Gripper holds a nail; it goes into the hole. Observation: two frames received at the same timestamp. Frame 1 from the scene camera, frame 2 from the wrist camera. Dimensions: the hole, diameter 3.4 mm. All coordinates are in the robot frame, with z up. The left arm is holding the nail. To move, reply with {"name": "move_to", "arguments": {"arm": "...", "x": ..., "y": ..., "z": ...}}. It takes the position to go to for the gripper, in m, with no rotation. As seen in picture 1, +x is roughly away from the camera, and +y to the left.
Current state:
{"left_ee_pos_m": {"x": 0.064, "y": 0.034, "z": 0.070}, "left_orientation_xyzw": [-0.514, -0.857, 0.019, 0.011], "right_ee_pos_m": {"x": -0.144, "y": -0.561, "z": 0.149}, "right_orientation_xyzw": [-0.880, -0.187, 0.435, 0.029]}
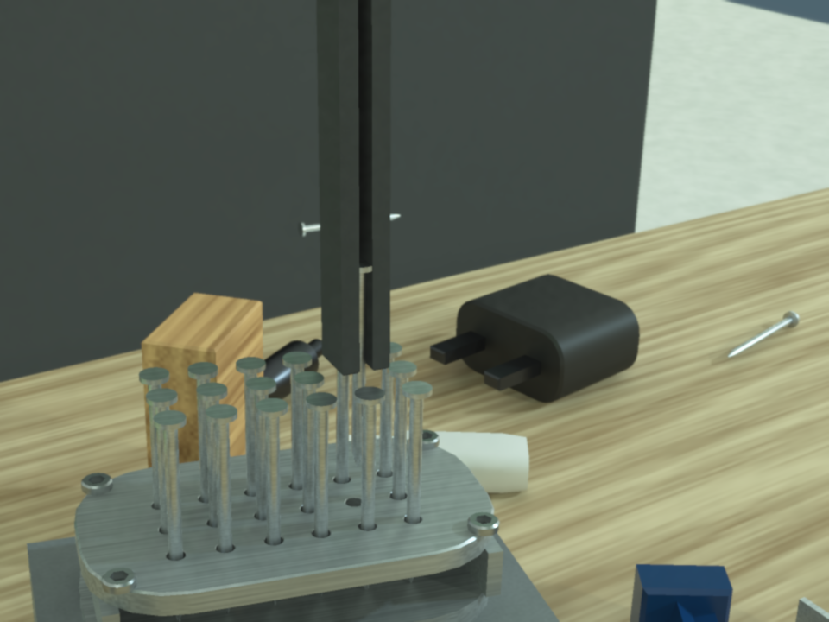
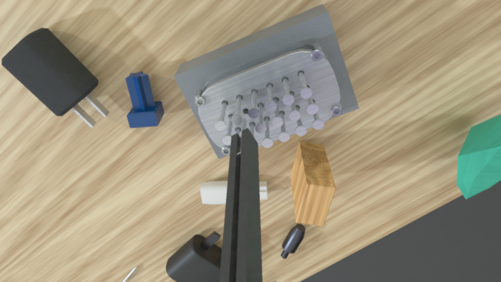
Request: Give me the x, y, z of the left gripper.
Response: {"x": 0.064, "y": 0.034, "z": 0.070}
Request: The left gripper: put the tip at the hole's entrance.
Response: {"name": "move_to", "arguments": {"arm": "left", "x": 0.063, "y": 0.034, "z": 0.063}}
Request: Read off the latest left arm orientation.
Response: [-0.514, -0.857, 0.019, 0.011]
